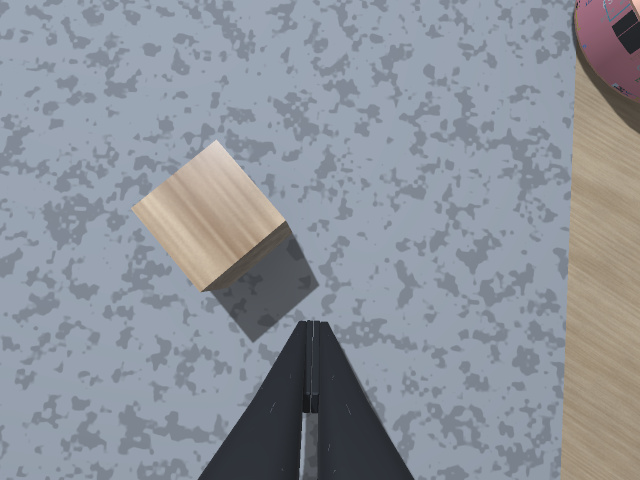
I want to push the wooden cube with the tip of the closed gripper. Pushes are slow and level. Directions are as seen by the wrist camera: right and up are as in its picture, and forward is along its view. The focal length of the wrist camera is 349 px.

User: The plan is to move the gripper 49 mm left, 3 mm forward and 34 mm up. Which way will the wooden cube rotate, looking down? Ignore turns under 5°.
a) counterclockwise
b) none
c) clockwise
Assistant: c
